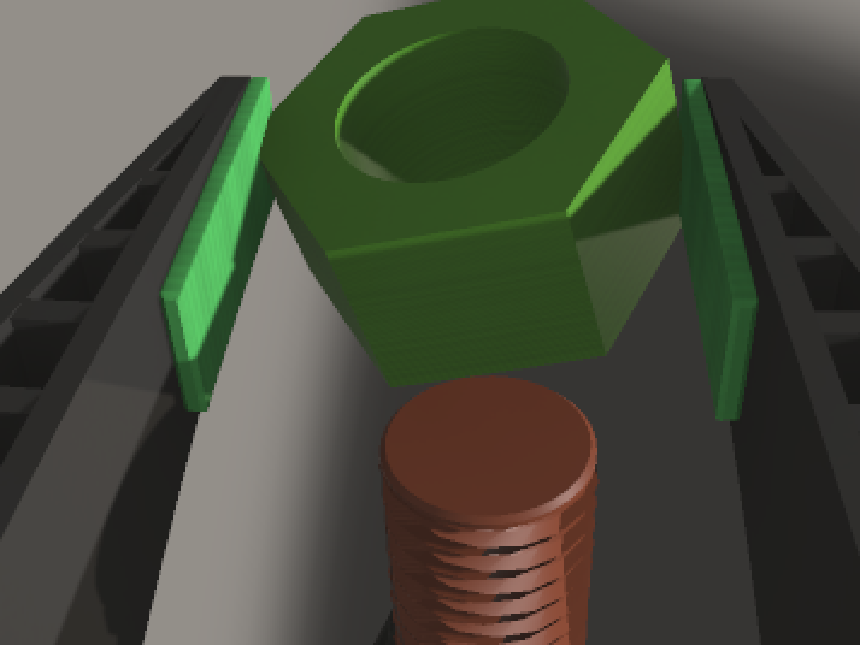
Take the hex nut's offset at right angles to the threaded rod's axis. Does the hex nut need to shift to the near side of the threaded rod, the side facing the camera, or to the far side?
near
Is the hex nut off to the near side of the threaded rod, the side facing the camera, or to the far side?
far
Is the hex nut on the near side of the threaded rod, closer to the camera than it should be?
No
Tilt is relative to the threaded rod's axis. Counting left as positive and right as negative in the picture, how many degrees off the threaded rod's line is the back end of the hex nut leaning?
13°
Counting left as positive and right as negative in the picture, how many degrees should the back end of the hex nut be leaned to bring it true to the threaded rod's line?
-13°
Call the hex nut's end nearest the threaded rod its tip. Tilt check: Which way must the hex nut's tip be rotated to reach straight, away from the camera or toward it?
The tip must be rotated 11° toward the camera.
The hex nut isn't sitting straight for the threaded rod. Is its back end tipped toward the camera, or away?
Toward
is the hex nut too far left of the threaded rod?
no
